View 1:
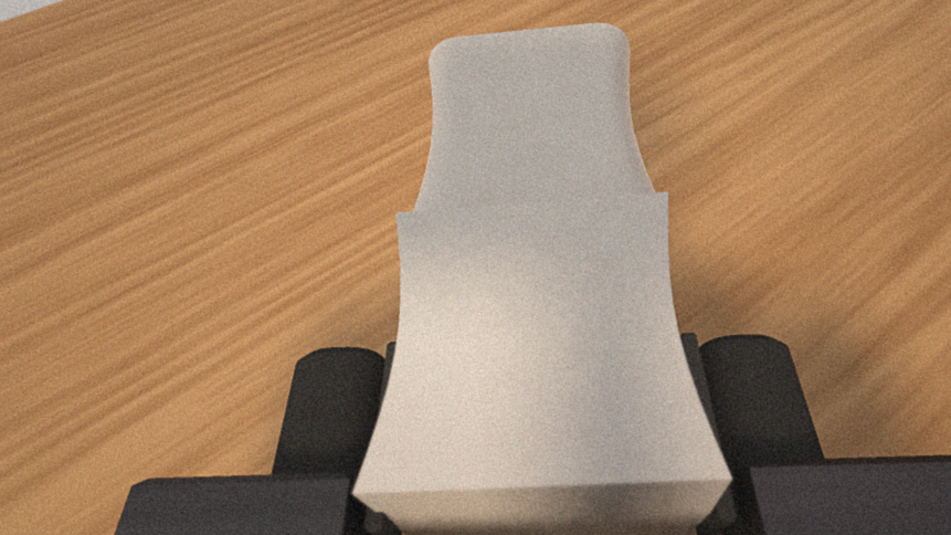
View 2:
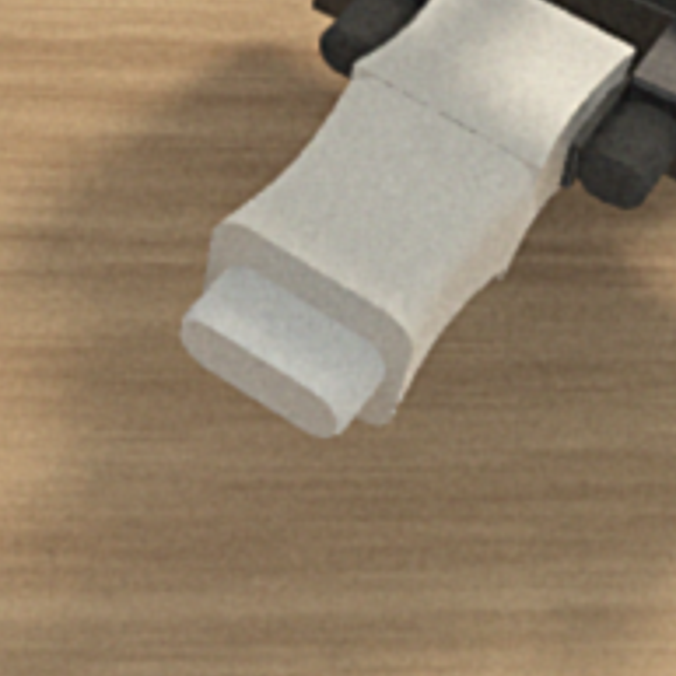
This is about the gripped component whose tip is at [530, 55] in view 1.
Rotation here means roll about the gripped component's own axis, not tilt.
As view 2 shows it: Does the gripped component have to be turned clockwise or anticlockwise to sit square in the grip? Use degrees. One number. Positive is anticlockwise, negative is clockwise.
4
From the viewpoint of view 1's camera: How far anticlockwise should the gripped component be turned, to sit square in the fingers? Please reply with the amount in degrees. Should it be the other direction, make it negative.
-4
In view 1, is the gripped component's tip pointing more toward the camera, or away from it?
Away
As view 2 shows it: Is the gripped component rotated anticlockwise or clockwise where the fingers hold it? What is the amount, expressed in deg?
Clockwise, 4 degrees
